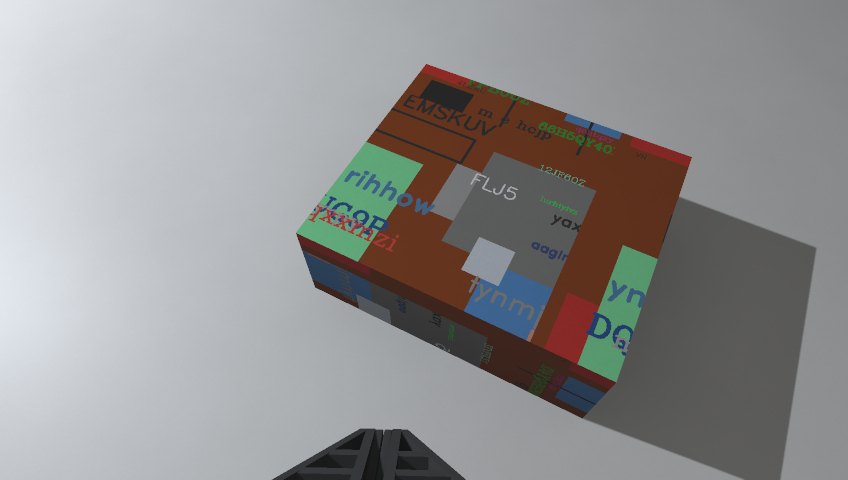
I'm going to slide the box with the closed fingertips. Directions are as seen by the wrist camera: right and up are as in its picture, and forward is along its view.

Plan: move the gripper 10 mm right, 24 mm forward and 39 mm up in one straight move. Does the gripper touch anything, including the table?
Yes

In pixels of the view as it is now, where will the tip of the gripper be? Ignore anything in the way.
(425, 281)

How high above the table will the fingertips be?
26 mm

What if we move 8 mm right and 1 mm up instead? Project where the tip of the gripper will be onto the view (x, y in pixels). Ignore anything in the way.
(414, 444)

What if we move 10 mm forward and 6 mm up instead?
(386, 410)
